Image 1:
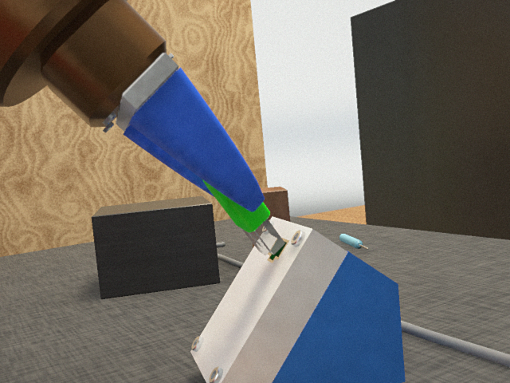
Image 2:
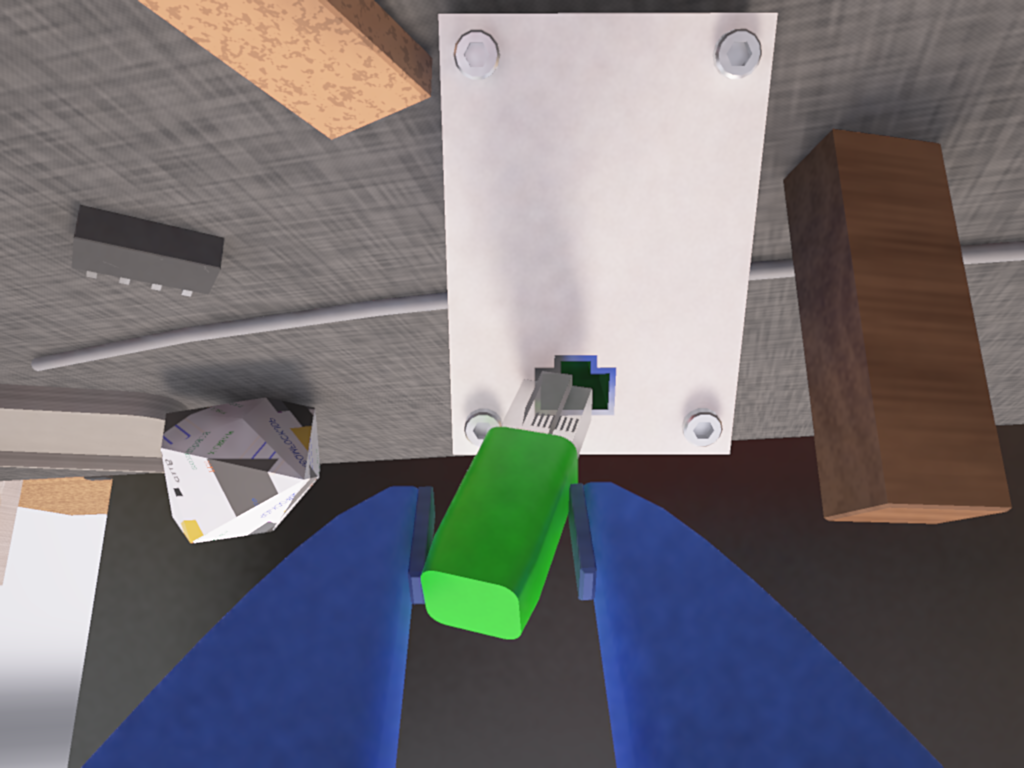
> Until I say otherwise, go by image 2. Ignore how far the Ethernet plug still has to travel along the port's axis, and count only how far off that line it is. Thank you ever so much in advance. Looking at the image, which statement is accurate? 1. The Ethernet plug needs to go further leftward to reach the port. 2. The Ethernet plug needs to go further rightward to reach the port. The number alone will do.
2
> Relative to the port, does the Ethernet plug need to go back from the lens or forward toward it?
Back from the lens, 0.9 mm.
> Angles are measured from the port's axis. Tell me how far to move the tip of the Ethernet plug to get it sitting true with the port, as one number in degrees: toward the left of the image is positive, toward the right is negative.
20°
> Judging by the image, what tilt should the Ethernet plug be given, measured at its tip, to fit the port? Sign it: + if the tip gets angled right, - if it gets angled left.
-20°
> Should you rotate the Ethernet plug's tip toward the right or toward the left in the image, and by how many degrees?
Toward the left, 20°
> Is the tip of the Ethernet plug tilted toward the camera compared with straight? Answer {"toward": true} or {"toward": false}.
{"toward": true}
